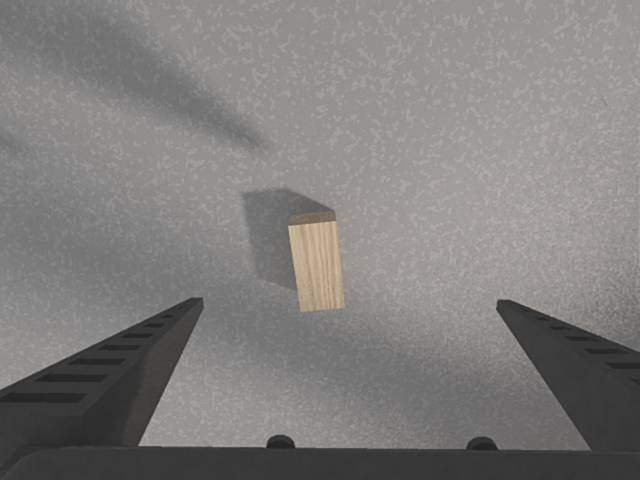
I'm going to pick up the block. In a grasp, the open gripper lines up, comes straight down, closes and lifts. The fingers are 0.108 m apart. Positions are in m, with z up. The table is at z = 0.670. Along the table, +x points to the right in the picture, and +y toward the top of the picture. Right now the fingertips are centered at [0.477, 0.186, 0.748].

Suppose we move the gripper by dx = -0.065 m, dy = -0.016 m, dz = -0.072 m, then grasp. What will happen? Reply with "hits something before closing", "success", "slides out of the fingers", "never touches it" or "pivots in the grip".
hits something before closing
